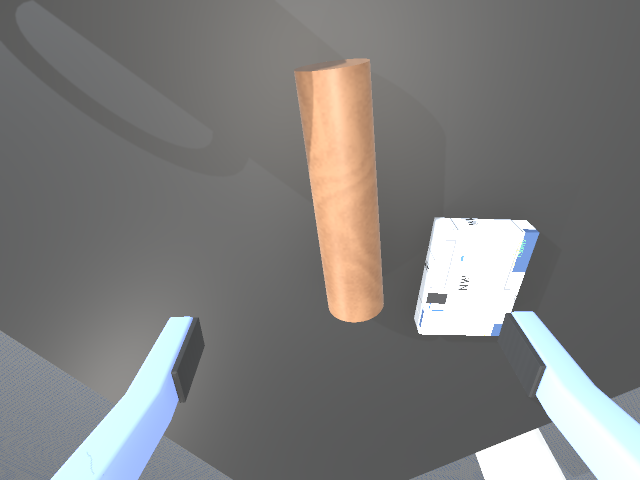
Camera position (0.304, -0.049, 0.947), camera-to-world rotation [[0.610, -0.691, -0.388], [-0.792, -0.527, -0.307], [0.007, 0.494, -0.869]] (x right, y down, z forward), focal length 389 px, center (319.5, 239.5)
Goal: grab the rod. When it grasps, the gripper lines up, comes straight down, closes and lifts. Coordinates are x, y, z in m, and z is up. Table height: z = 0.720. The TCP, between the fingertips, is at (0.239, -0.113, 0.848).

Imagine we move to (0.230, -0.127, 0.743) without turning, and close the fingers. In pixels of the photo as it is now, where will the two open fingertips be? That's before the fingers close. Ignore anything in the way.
(261, 226) and (430, 223)

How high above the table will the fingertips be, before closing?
0.023 m

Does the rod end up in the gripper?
Yes.
